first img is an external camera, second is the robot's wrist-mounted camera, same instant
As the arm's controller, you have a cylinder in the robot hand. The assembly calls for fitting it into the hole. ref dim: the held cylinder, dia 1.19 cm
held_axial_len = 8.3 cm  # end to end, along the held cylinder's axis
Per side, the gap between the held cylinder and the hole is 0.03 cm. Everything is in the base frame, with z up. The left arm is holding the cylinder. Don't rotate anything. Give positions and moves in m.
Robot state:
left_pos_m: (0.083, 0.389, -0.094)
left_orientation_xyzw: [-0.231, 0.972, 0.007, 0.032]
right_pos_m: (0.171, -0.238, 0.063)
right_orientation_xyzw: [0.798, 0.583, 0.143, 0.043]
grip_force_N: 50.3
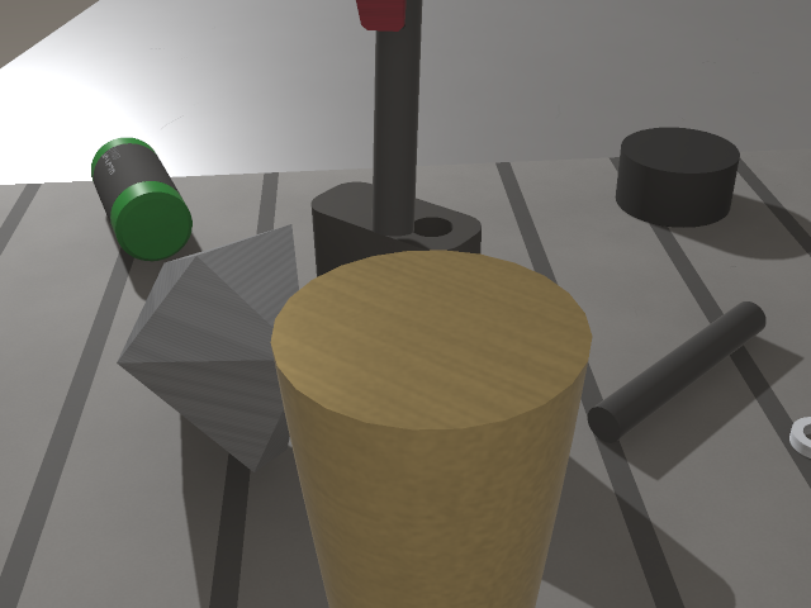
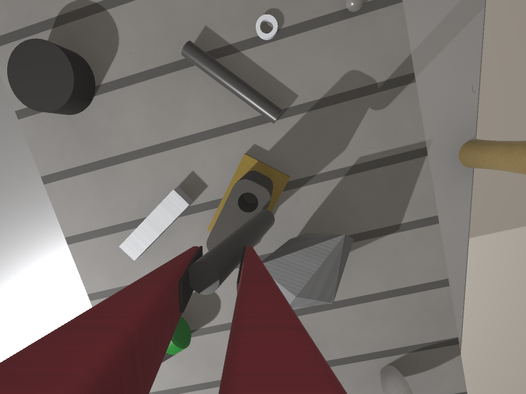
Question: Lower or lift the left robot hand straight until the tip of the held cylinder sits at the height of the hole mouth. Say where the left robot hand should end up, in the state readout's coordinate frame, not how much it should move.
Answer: (0.083, 0.389, -0.098)
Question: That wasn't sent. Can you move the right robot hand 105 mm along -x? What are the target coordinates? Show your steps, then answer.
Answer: Now at (0.171, -0.238, 0.063)
Move by (-0.105, 0.000, 0.000)
x: 0.171 - 0.105 = 0.066
y: -0.238 + 0.000 = -0.238
z: 0.063 + 0.000 = 0.063
So: (0.066, -0.238, 0.063)
